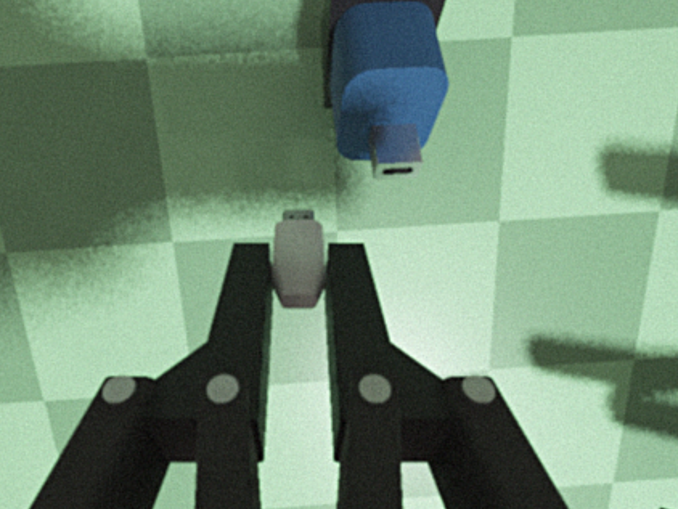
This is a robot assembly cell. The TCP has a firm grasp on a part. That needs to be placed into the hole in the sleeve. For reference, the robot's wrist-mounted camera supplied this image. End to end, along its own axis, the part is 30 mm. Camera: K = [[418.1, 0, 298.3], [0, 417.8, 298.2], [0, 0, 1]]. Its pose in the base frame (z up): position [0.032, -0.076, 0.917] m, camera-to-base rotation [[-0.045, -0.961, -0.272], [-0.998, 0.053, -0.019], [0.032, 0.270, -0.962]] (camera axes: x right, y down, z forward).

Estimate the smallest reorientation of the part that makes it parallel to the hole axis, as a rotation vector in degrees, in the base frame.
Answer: [2, -20, 2]
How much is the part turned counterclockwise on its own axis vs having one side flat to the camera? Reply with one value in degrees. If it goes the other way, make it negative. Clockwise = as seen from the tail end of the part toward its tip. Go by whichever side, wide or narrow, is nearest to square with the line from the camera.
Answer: 0
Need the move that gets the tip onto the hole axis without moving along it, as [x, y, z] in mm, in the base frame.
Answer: [0.2, -27.2, 0.3]
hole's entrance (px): [397, 171]
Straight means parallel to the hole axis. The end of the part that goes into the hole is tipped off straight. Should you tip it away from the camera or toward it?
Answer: toward
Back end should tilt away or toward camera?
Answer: away
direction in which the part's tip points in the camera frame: [0.00, -0.75, 0.66]
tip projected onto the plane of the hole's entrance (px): [296, 176]
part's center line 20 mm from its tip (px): [298, 267]
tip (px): [298, 213]
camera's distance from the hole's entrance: 12.0 cm
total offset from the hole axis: 27.2 mm
